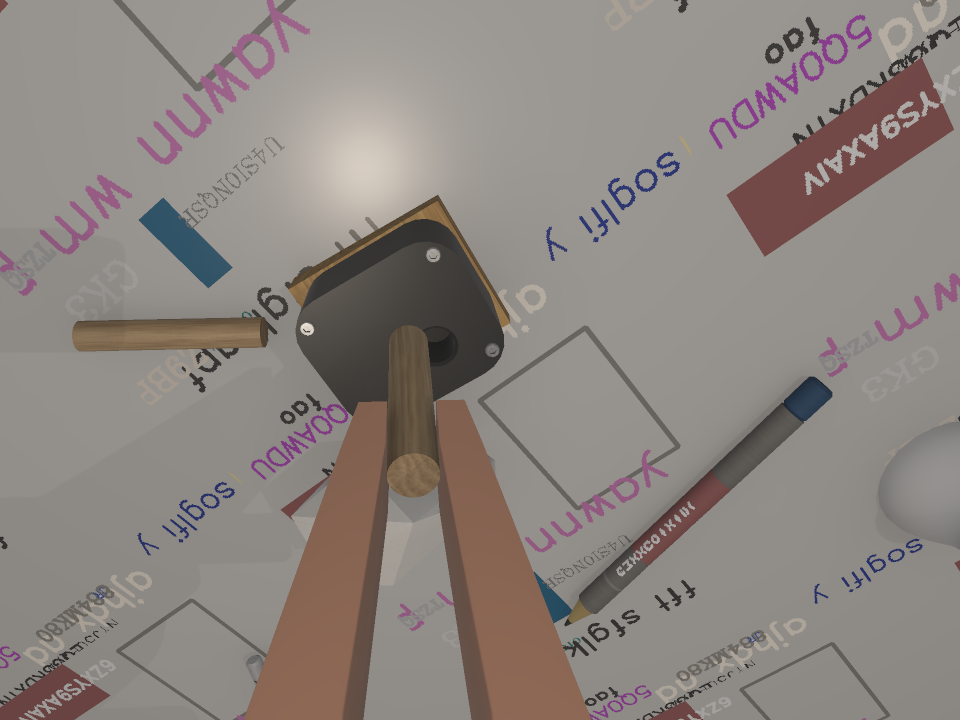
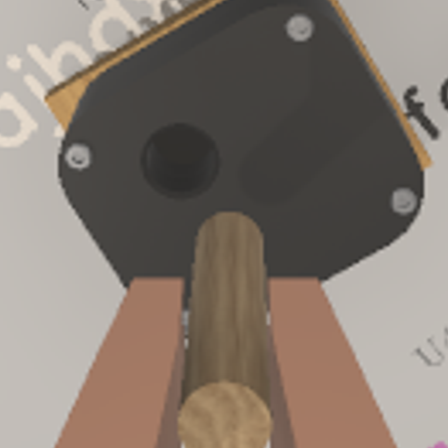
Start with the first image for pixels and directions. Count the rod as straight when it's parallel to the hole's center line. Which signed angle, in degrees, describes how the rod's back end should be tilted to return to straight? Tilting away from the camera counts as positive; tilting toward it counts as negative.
-2°
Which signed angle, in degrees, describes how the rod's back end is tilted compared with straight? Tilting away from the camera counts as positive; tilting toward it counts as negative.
+2°
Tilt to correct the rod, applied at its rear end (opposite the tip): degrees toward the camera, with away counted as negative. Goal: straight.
2°
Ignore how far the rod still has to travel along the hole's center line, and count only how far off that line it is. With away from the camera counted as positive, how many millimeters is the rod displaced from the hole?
-8.1 mm
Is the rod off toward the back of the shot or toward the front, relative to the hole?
Toward the front
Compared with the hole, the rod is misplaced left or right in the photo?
Left
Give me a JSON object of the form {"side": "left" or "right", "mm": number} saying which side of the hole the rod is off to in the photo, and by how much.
{"side": "left", "mm": 7.3}
